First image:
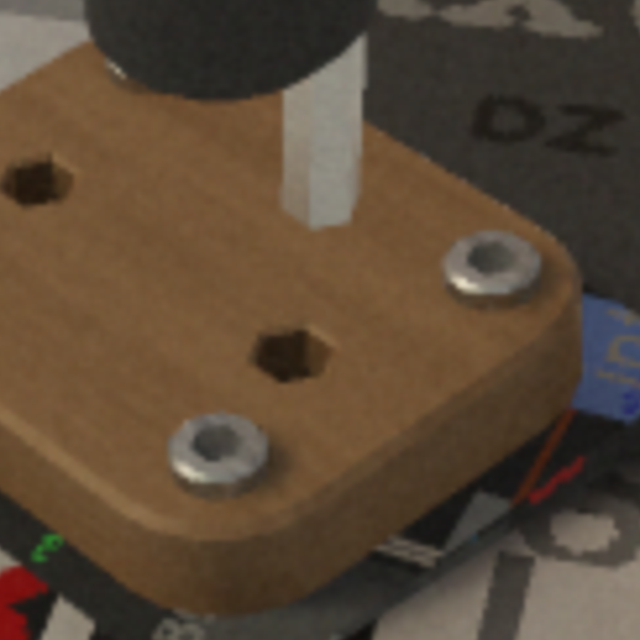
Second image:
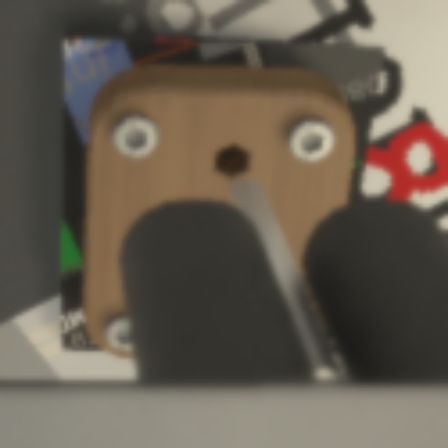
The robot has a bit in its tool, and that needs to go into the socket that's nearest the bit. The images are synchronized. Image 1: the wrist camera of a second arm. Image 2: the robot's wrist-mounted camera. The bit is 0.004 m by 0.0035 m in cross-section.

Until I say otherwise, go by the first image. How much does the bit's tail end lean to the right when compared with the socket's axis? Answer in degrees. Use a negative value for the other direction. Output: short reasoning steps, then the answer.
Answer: Leading end at [320, 203]
10 mm back along its center line: [324, 65]
If it were straight, that would be at [310, 46]
The difference has a component of 12.1 px to the right
At about 20.73 px/mm, that's 12.1 / 20.73 = 0.6 mm
Its tail end leans asin(0.6 / 10) = 3° that way, so its leading end points to the left
Answer: 3
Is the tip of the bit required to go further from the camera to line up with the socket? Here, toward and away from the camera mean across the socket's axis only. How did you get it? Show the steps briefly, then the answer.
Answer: The first image: leading end at [320, 203], socket at [293, 351]
The second image: leading end at [244, 192], socket at [232, 161]
Let g be the gap along the axis, d the offset away from the first image's camera, and s the offset to the right in the first image
s ≈ 1.9 mm
In the first image it looks 7.4 mm out along the axis: 0.74 g + 0.67 d = 7.4
In the second image it looks 0.8 mm across the axis (right is positive): -0.81 d - 0.58 s = 0.8
Solving: g = 12.1 mm, d = -2.3 mm
Answer: yes
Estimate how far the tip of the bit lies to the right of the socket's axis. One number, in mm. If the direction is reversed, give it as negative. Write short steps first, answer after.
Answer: Leading end at [320, 203], socket at [293, 351]
Gap along the axis ≈ 12.0 mm
Pushed straight in, it lands at [330, 378]
Its miss has a component of 35.5 px to the right
Scale that way ≈ 18.97 px/mm
Offset = 35.5 / 18.97 = 1.9 mm
Answer: 1.9
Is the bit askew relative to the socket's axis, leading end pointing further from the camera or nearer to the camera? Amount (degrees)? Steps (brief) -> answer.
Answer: Leading end at [320, 203]
10 mm back along its center line: [324, 65]
If it were straight, that would be at [310, 46]
The difference has a component of 17.8 px nearer to the camera
At about 12.52 px/mm, that's 17.8 / 12.52 = 1.4 mm
Its tail end leans asin(1.4 / 10) = 8° that way, so its leading end points further from the camera
Answer: 8° further
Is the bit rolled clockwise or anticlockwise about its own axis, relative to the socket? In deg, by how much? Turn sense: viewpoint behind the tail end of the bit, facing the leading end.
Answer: 0°
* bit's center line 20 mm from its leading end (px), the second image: [276, 273]
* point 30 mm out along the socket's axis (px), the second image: [256, 312]
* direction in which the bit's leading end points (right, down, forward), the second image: [-0.03, -0.48, 0.88]
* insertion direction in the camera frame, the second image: [0.02, -0.60, 0.80]
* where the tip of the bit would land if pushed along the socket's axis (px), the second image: [235, 139]
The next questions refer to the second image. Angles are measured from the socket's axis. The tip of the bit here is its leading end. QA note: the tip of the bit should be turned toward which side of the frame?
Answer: Right
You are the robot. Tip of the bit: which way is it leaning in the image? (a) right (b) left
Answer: b
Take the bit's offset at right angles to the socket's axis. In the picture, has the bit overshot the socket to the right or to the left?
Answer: It has overshot to the right.
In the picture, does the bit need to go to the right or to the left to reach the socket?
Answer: It needs to go to the left.
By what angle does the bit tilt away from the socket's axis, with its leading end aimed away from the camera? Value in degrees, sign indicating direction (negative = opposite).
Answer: 7
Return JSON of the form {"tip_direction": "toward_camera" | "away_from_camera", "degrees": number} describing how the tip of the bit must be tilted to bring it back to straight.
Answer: {"tip_direction": "toward_camera", "degrees": 7}
